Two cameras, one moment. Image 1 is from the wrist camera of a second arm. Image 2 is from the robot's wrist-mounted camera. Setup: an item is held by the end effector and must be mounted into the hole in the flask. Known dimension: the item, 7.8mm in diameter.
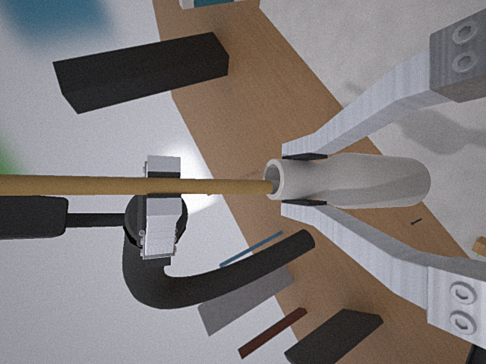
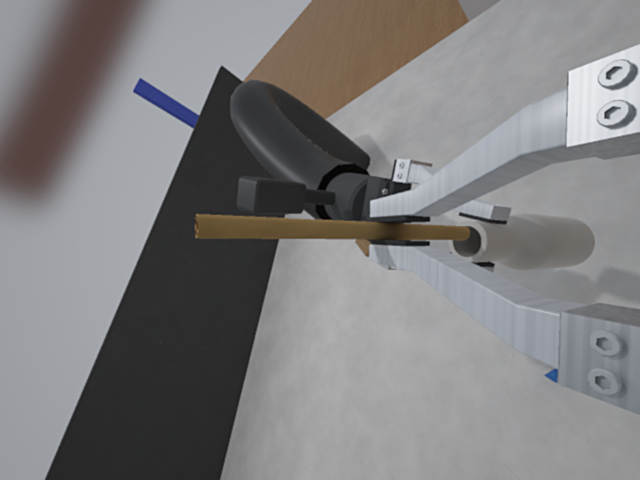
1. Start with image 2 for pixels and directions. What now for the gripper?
Shift the item 5 mm down in the image. Then push it straight in.
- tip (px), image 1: [269, 187]
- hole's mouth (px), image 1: [272, 179]
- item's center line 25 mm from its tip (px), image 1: [226, 186]
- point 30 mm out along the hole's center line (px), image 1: [221, 178]
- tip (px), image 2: [463, 233]
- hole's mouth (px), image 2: [466, 241]
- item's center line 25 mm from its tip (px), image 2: [432, 232]
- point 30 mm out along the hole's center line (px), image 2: [429, 241]
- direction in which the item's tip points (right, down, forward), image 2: [0.87, 0.01, 0.48]
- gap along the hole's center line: 2 mm
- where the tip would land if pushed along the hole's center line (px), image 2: [466, 233]
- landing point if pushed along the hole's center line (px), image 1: [273, 187]
